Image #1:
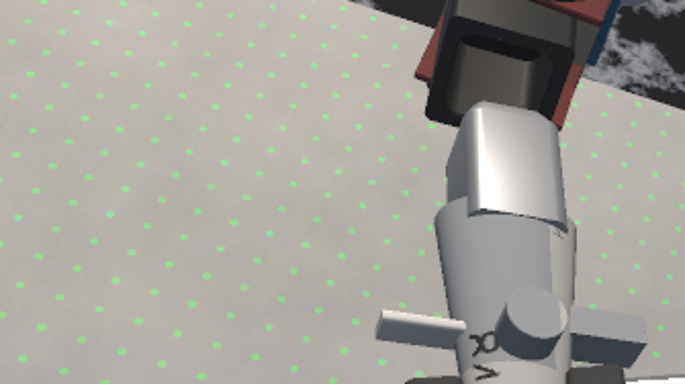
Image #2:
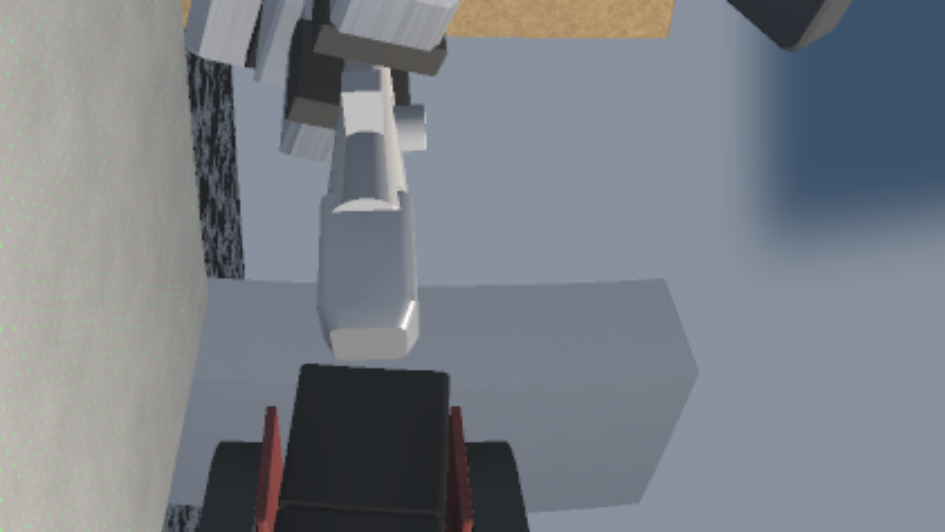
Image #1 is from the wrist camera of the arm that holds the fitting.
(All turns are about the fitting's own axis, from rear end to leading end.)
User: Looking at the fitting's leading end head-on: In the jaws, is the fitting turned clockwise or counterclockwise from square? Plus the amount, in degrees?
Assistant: Counterclockwise, 20°
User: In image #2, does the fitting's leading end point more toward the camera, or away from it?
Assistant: Toward
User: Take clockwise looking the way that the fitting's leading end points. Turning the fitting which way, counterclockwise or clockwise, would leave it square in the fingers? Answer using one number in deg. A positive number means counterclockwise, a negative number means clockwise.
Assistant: 20
